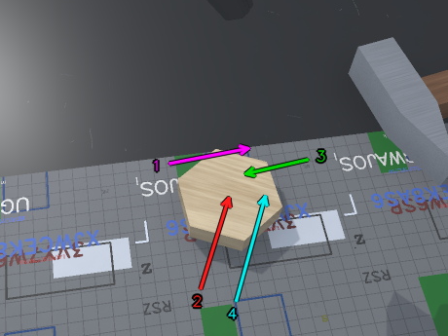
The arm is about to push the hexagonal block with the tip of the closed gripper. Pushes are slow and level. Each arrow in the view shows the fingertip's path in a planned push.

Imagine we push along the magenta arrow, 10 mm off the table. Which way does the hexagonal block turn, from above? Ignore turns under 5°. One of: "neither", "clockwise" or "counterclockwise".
clockwise
